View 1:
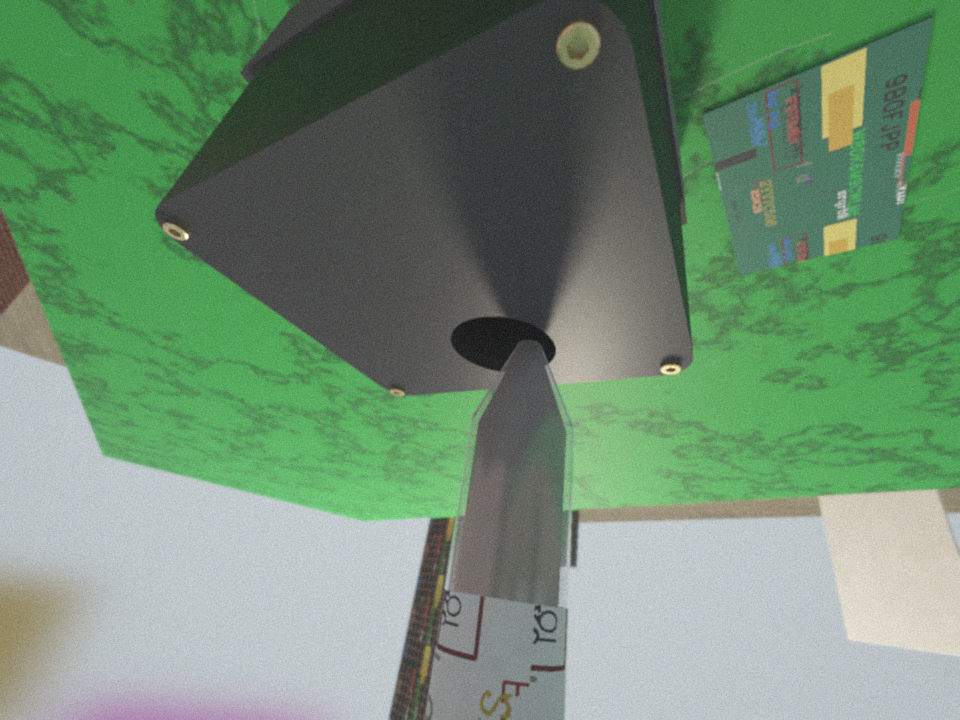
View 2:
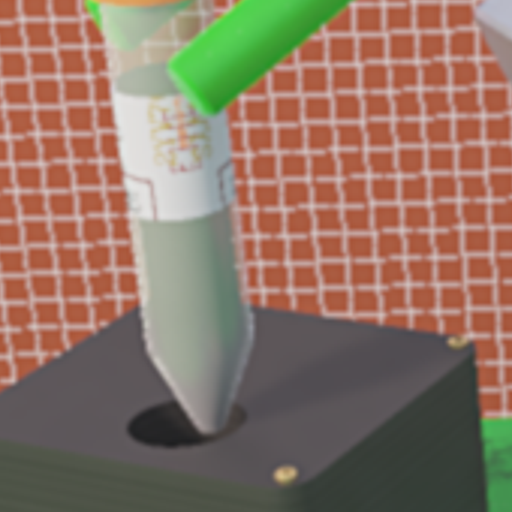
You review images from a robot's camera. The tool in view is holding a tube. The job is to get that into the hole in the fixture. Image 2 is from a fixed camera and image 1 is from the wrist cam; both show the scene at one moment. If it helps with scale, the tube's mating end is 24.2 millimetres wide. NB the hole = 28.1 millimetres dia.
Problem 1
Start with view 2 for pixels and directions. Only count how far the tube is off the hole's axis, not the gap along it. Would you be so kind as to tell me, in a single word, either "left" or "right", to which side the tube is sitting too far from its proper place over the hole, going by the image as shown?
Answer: right

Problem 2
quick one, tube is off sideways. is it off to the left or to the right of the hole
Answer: to the right

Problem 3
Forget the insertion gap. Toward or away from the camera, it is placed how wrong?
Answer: Too much toward the camera

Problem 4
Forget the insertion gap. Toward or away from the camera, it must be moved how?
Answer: Away from the camera
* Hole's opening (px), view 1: (502, 347)
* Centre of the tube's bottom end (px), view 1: (529, 345)
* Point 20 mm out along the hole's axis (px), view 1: (491, 417)
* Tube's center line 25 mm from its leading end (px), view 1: (520, 439)
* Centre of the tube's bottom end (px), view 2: (212, 426)
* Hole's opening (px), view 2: (186, 422)
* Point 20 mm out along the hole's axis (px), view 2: (177, 343)
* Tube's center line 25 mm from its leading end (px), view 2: (199, 329)
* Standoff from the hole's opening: 0.3 mm
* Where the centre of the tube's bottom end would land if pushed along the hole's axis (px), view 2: (212, 427)
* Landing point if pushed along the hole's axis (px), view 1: (529, 345)
